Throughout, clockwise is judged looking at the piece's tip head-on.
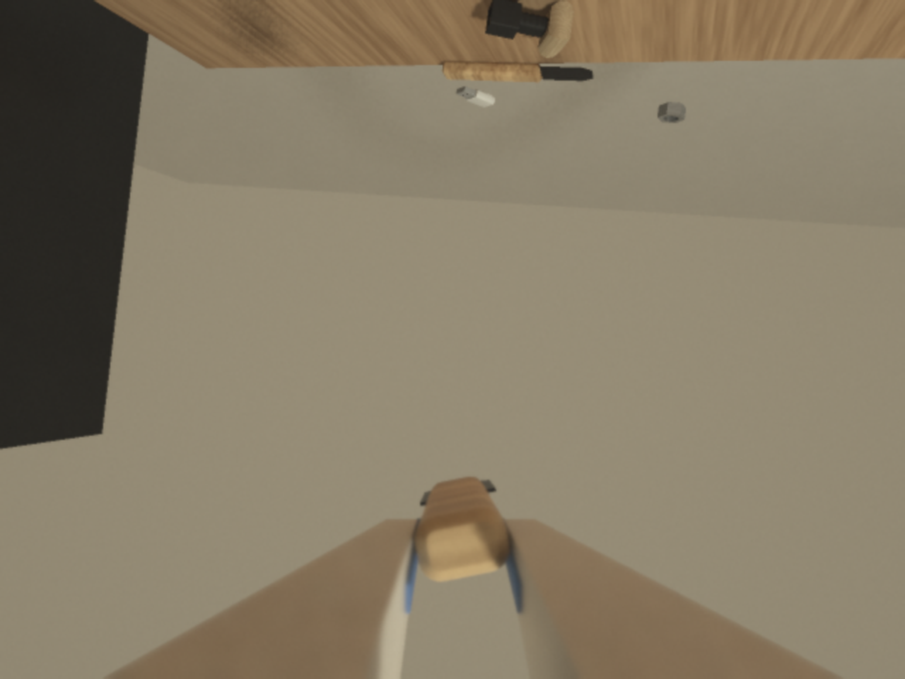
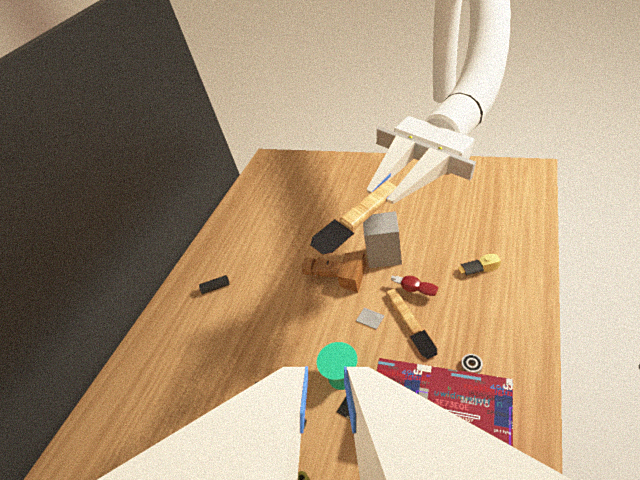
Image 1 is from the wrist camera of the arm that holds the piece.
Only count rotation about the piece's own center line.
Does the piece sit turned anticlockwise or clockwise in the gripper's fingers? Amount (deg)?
Clockwise, 11 deg
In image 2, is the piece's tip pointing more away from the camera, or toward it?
Toward
